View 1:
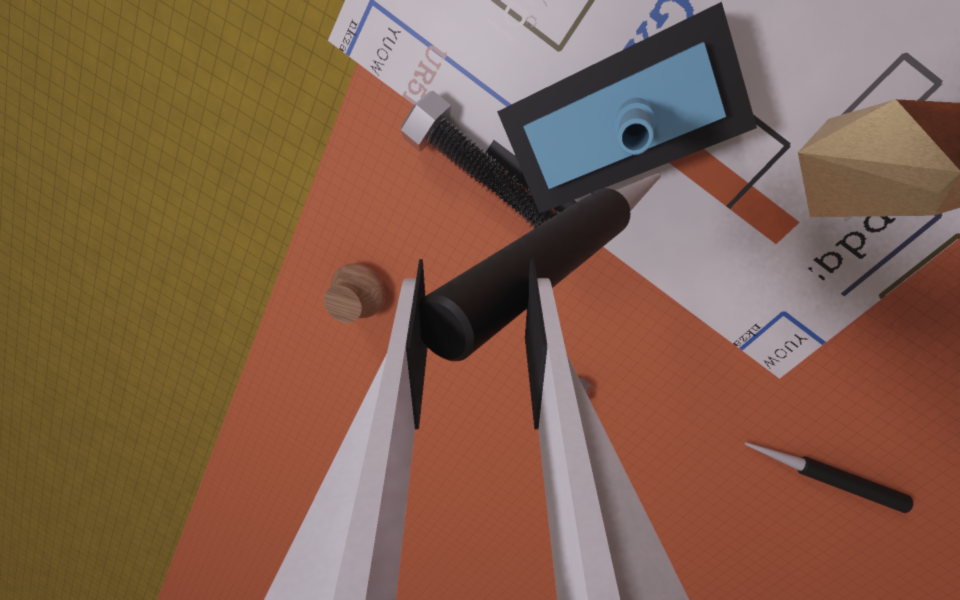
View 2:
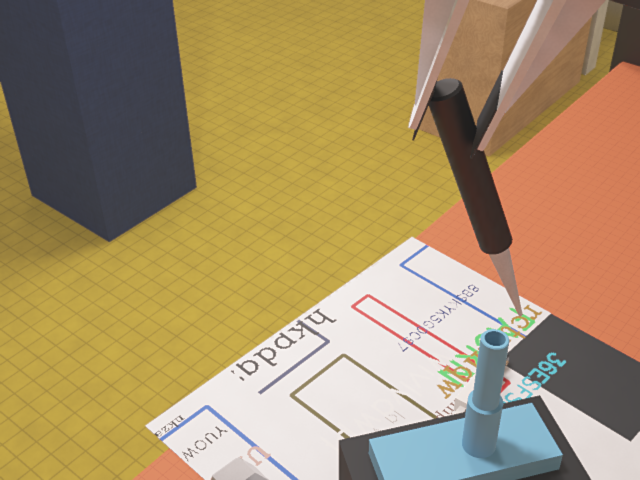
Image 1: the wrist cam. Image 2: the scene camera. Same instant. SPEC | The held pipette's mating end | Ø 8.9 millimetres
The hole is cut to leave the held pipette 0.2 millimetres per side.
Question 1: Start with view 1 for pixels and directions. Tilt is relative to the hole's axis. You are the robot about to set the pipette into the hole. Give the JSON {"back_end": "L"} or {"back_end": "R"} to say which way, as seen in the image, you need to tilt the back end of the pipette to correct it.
{"back_end": "R"}
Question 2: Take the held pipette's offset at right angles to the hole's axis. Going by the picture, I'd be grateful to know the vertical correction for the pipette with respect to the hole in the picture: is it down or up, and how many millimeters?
Up, 9 mm
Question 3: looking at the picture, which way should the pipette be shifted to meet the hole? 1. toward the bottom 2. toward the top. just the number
2
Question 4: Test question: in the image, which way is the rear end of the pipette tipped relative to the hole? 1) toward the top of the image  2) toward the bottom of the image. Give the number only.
2
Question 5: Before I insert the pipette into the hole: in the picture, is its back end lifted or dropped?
Dropped
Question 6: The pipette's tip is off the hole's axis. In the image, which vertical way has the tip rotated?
Up
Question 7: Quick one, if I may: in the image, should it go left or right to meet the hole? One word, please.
left
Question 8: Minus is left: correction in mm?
-8 mm
